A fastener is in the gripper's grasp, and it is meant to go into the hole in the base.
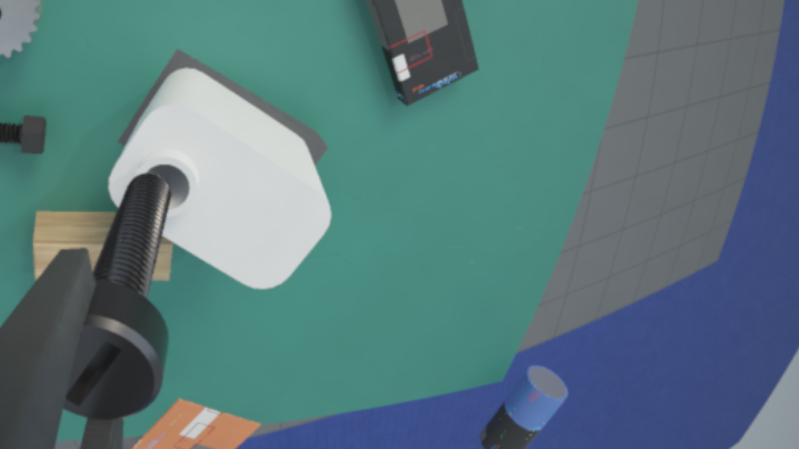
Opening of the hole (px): [165, 187]
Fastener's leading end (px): [149, 192]
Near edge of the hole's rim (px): [172, 165]
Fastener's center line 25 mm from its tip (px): [134, 238]
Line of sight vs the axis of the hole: 22°
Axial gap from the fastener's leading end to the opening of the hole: 4 mm
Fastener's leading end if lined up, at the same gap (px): [163, 192]
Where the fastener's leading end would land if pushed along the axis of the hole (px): [150, 187]
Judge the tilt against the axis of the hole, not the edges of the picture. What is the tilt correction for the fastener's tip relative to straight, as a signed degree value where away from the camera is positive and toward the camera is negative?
+2°
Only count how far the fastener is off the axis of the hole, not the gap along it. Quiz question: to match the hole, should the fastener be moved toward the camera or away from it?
Toward it
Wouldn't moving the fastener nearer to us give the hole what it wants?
Yes
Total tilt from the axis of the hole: 2°
